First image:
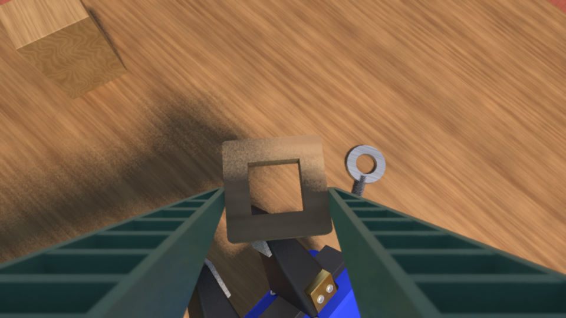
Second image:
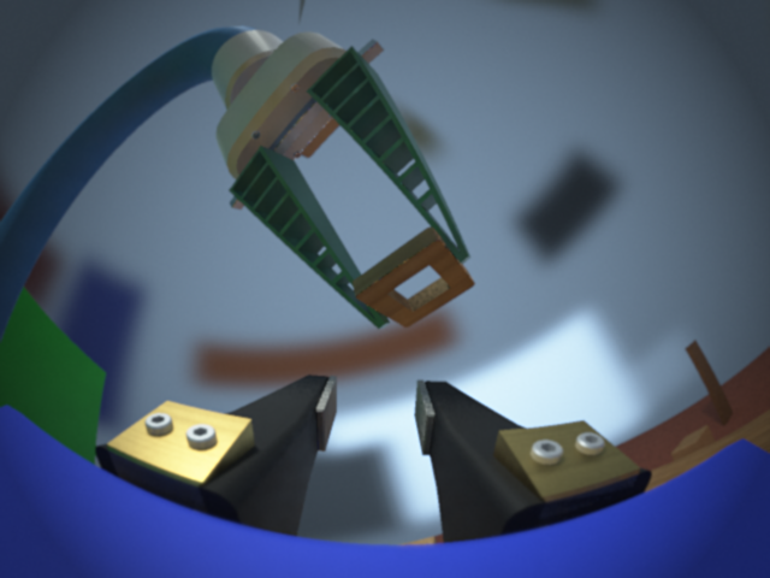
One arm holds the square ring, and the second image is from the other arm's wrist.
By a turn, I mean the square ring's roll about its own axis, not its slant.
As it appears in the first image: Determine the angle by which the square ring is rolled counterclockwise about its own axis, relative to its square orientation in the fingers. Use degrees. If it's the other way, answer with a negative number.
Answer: +6
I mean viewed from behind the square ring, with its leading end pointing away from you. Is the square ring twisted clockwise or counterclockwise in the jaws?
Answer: counterclockwise
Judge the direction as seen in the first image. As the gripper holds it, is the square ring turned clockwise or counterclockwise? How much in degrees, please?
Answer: counterclockwise, 6°
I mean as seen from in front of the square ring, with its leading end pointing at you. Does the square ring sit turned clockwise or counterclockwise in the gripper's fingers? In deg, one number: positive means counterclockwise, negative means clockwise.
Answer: -6
